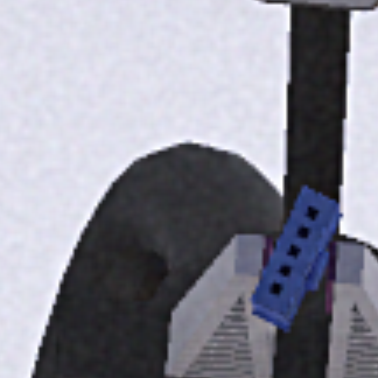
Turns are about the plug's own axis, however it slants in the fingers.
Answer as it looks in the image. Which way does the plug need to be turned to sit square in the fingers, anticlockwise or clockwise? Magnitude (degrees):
anticlockwise, 20.7°
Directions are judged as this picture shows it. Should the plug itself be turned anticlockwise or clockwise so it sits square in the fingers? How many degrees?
anticlockwise, 20.7°
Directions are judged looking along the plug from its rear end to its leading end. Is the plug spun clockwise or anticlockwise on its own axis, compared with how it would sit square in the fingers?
anticlockwise
